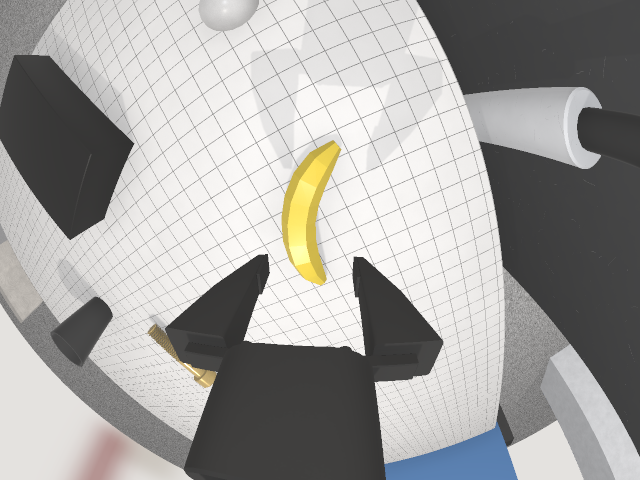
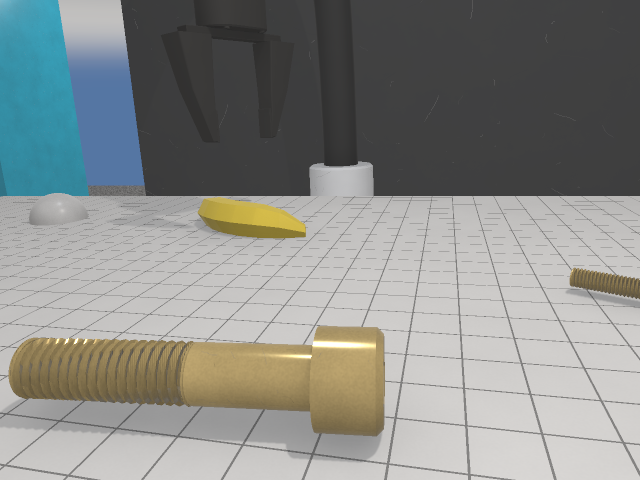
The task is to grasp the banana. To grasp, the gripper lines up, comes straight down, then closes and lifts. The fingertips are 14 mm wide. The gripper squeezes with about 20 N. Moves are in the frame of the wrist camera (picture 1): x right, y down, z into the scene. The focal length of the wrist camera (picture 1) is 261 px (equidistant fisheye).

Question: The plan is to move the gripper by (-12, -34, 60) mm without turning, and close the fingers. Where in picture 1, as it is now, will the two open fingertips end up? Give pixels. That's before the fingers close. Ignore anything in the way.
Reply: (268, 217) and (330, 218)

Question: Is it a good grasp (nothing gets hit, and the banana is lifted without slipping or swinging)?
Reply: Yes.
